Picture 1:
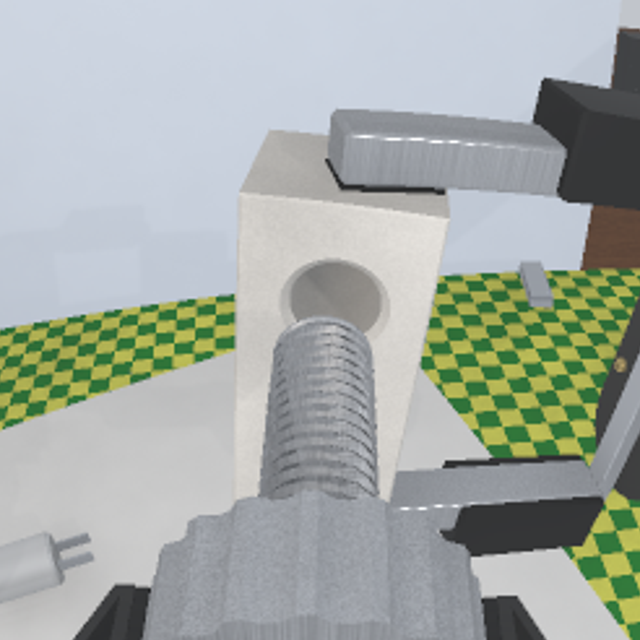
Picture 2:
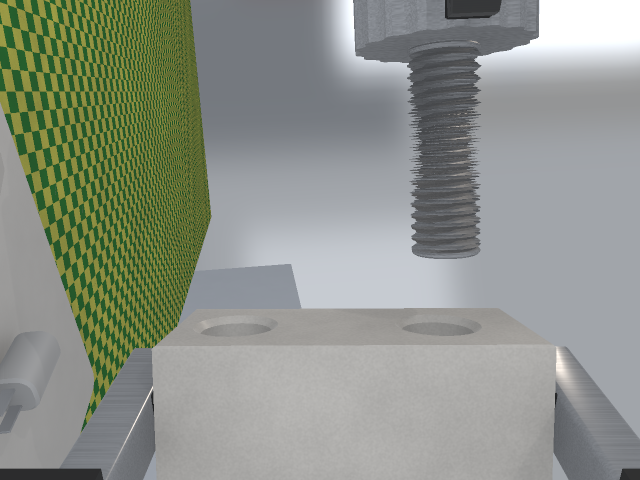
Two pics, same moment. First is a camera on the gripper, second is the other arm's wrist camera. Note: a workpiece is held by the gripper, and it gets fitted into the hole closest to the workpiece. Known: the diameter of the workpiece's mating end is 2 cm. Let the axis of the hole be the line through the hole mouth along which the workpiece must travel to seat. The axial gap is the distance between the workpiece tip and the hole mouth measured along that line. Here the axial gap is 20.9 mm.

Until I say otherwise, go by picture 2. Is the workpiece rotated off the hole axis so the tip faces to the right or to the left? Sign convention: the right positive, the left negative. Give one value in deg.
+1.4
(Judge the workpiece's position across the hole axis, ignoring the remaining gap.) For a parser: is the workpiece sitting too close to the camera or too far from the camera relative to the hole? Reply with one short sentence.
It is too far from the camera.
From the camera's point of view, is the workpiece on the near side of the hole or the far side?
The far side.
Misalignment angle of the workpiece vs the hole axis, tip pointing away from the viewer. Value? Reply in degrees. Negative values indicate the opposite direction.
+5.0
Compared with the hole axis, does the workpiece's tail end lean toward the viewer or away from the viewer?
Toward
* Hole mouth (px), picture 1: (334, 307)
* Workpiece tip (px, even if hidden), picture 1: (323, 353)
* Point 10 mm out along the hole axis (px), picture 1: (330, 332)
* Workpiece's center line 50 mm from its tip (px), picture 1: (316, 560)
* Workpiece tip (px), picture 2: (445, 252)
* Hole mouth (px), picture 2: (437, 324)
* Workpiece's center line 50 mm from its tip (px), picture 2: (443, 73)
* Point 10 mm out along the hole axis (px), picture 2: (438, 290)
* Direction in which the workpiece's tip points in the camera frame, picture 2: [0.05, 0.98, 0.17]
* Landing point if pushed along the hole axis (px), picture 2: (444, 323)
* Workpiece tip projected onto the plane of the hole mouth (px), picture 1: (332, 298)
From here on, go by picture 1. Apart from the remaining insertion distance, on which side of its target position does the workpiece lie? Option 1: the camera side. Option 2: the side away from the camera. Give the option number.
1
